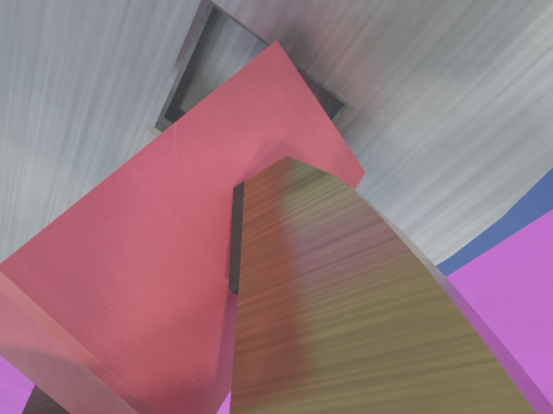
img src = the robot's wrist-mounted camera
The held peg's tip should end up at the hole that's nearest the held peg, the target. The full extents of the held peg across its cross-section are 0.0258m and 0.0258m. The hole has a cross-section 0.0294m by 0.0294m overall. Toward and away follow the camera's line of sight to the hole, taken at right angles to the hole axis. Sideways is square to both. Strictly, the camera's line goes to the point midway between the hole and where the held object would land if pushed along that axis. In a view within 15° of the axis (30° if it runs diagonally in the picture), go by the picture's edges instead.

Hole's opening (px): x=240, y=120
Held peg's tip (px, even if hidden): x=274, y=138
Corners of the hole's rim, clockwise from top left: x=206, y=3, x=346, y=108, x=266, y=206, x=151, y=129
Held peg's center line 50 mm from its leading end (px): x=81, y=348
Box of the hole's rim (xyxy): [151, 3, 346, 206]
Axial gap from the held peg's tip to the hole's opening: 5 mm
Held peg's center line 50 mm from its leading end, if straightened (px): x=147, y=363
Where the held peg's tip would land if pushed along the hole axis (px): x=280, y=126
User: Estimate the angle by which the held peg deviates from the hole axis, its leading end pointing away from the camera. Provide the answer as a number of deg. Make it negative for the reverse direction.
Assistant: -8.1
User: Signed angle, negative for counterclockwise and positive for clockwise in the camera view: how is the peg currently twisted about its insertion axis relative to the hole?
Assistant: 18.0°
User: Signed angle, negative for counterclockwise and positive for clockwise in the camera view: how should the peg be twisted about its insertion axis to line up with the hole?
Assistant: -18.0°
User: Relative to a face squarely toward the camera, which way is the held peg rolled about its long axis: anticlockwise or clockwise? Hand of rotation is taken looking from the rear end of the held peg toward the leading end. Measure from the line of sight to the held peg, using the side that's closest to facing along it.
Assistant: Clockwise
